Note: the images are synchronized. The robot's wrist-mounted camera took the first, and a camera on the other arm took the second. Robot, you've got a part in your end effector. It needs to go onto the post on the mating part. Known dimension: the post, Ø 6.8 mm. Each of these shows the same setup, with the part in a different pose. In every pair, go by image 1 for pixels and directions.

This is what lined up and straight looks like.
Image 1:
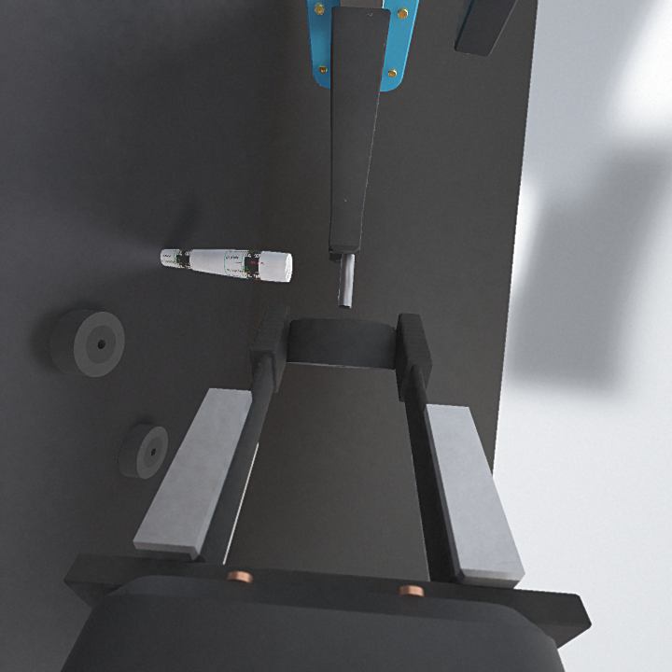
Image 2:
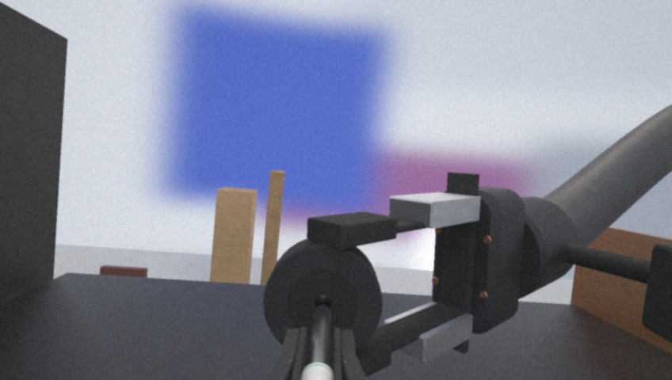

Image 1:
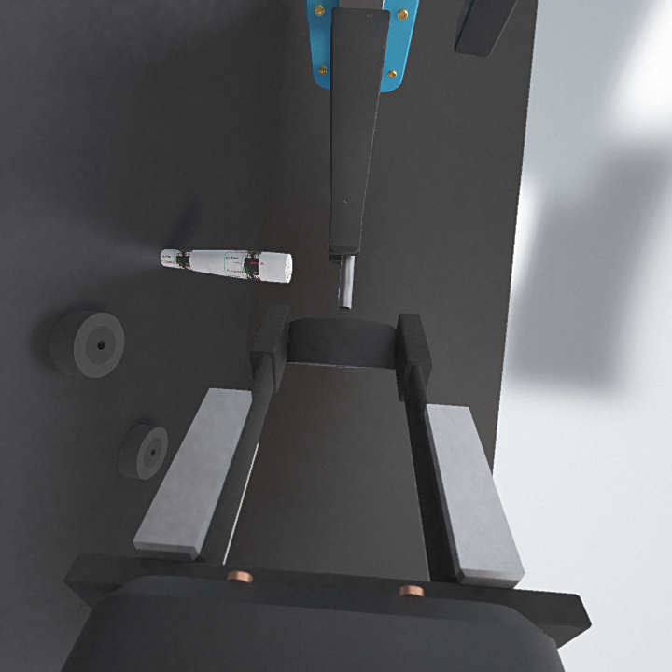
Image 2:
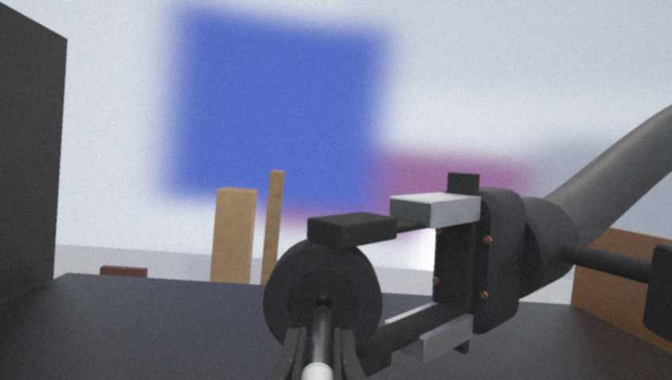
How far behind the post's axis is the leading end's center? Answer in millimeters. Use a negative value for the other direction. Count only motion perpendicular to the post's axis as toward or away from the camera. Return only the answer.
0.0

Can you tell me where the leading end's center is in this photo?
(343, 326)

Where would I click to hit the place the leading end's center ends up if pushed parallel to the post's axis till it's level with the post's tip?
(344, 308)

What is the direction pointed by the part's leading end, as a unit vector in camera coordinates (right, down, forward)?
[0.07, -0.99, 0.11]

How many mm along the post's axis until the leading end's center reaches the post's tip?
8.7 mm
